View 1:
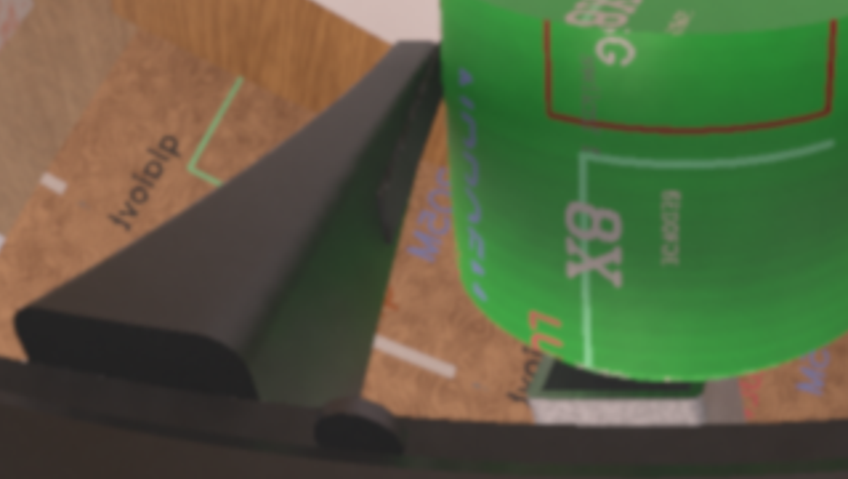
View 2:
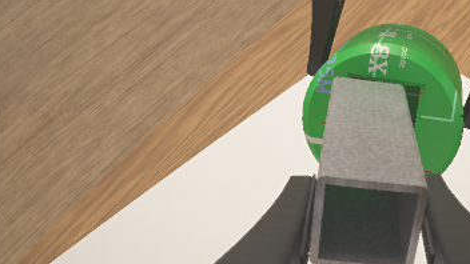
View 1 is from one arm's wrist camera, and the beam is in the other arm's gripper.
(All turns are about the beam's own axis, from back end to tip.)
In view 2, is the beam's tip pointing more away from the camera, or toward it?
away
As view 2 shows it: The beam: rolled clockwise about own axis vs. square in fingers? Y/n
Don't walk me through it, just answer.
yes
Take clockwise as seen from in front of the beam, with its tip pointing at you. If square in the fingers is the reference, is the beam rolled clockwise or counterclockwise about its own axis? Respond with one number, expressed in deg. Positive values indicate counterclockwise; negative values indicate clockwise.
8.1
